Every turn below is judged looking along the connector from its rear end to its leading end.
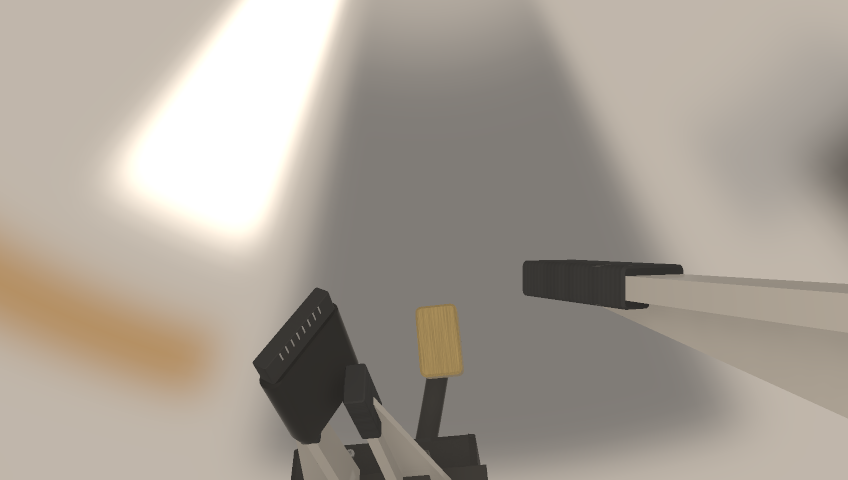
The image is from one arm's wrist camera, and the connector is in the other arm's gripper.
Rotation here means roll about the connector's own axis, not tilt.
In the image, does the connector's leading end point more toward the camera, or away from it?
toward

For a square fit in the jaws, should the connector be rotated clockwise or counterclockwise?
clockwise

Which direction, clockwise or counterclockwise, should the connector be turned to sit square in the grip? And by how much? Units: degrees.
clockwise, 31°
